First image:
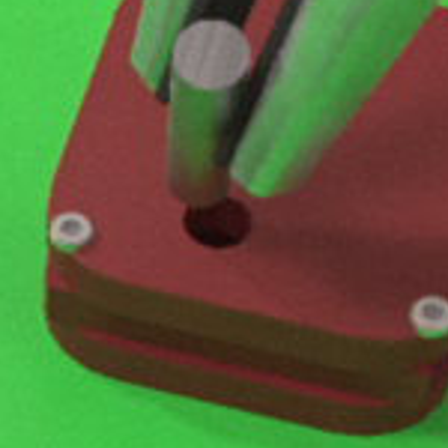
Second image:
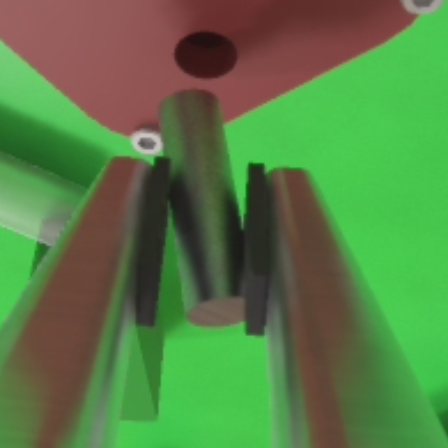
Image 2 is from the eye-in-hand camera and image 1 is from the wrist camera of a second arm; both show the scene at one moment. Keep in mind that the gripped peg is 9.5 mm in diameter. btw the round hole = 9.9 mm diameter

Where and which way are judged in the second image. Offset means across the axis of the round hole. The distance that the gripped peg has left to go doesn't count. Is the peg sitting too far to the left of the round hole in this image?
Yes
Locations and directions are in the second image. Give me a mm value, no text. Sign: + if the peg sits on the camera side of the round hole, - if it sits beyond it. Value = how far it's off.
-3
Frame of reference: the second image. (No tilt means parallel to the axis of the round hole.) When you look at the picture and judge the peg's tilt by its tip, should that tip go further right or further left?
The tip should go further right.
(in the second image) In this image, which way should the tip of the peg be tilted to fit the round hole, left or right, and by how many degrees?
Right, 11 degrees
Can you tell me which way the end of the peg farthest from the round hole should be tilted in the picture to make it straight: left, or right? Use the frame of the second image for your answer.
Left
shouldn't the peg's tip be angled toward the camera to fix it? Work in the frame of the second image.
no
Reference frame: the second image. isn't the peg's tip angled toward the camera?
yes
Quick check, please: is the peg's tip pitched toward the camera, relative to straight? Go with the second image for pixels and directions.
Yes
